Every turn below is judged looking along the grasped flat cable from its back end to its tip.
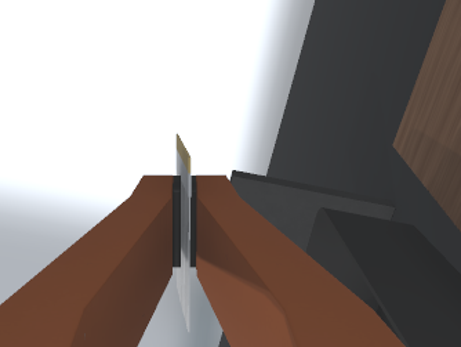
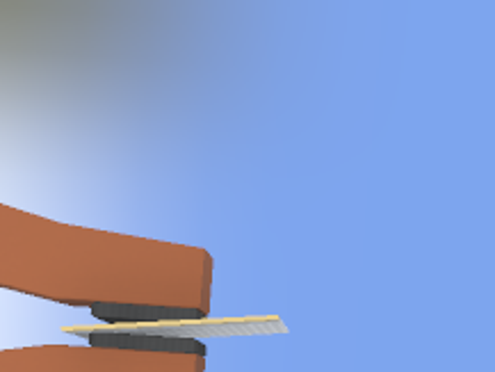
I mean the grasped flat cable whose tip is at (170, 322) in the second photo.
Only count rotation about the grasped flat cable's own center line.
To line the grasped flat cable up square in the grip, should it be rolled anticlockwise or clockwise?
anticlockwise
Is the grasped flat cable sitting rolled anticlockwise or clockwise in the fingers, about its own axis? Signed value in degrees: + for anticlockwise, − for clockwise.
-7
